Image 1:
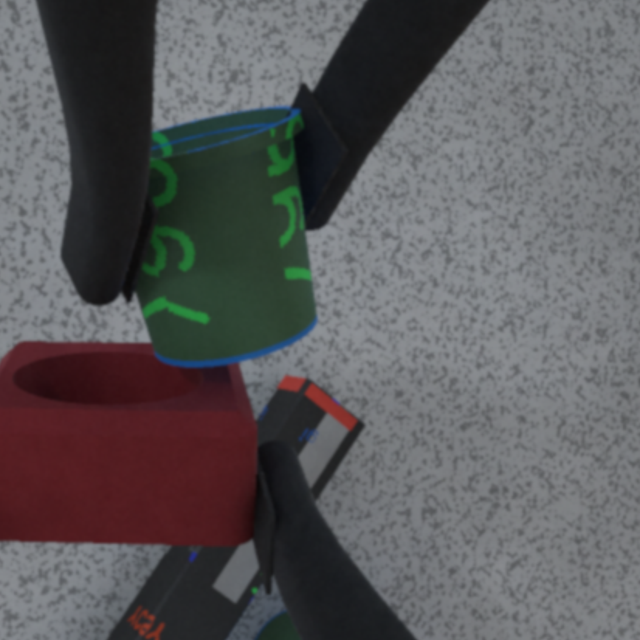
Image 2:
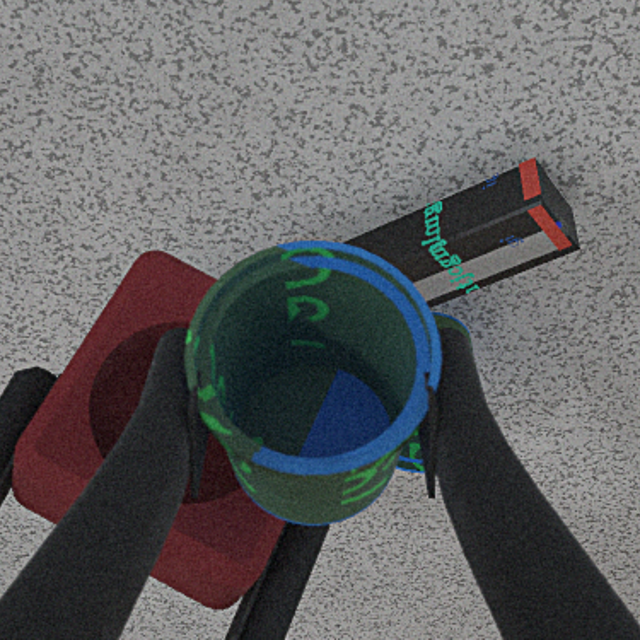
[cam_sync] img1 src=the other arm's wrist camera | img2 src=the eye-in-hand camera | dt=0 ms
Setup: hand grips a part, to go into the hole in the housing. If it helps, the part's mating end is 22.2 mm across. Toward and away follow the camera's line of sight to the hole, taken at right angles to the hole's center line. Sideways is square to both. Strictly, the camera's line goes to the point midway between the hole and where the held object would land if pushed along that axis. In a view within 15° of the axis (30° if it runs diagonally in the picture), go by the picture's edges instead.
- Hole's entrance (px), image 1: (108, 375)
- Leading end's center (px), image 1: (234, 333)
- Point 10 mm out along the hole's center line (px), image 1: (108, 302)
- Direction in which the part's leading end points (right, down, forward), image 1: [0.24, 0.93, 0.27]
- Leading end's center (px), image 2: (314, 440)
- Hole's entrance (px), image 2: (185, 408)
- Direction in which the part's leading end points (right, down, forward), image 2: [0.01, 0.56, 0.83]
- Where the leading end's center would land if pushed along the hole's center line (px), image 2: (304, 453)
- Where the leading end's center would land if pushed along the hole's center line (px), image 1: (233, 372)

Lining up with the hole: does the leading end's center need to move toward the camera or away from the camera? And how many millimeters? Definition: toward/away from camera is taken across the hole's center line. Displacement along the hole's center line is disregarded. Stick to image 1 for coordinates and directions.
Toward, 2.6 mm

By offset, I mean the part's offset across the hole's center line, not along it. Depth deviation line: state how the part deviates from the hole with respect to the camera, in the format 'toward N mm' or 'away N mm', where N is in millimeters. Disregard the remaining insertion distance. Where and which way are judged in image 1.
away 2.6 mm

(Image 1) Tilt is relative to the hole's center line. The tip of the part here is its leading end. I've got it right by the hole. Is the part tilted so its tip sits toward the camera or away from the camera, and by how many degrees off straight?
Tip away from the camera, 5°

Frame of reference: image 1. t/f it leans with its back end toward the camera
true

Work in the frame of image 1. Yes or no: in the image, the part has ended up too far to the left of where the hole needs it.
No
